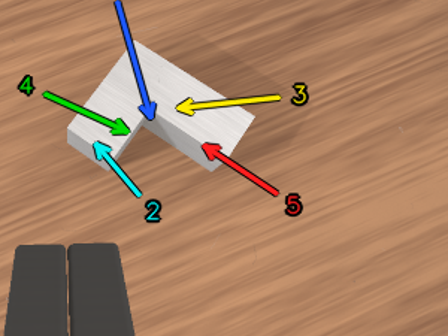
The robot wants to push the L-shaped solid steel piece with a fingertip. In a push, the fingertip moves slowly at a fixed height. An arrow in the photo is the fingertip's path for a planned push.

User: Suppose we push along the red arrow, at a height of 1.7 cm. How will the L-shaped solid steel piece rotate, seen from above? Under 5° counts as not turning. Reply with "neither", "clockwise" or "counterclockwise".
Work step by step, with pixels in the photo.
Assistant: The push goes from (276, 193) to (205, 146).
In the photo, it goes mostly left.
The center of mass is at (152, 112).
The push's line passes through the center of mass.
Pushing left, through the center of mass, slides it with almost no turn.
Answer: neither
